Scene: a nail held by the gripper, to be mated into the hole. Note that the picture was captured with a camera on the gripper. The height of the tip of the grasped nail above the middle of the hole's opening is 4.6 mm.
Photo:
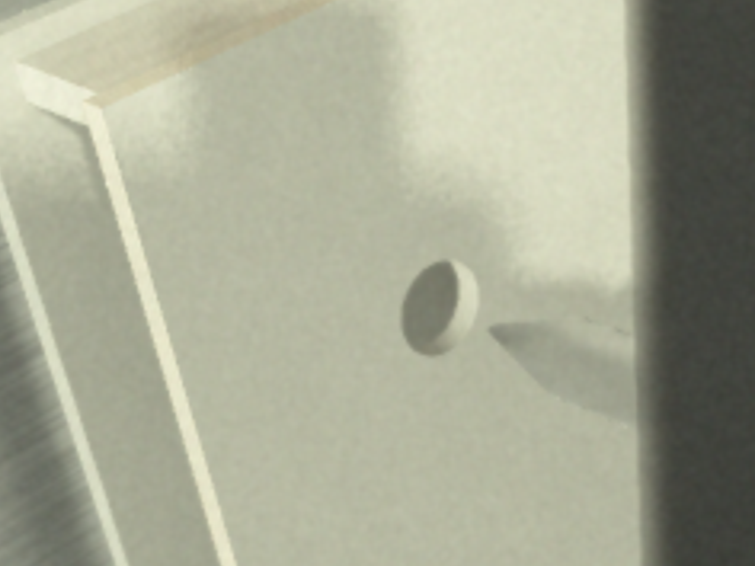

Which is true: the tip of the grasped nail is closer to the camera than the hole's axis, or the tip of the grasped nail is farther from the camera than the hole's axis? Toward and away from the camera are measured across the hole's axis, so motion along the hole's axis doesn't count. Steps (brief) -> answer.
Tip at (493, 329), hole at (440, 308)
Gap along the axis ≈ 4.6 mm
Pushed straight in, it lands at (452, 312)
Its miss has a component of 12.6 px farther from the camera
Scale that way ≈ 10.04 px/mm
Offset = 12.6 / 10.04 = 1.3 mm
=> farther
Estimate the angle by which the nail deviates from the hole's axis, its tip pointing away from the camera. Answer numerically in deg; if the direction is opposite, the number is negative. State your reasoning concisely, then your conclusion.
If it were straight, the nail would be seen about 45° from end-on
It's seen about 40° from end-on
Its back end leans 45 - 40 = 5° closer to the camera, so its tip points farther from the camera
=> +5
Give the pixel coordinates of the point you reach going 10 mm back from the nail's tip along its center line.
(581, 362)
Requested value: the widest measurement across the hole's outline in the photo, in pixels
99 px
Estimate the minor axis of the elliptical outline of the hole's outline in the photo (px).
72 px
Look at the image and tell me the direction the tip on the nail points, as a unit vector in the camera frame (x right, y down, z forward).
[-0.67, -0.25, 0.70]
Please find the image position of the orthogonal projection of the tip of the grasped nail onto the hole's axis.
(481, 325)
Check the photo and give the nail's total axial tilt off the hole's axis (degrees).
5 degrees
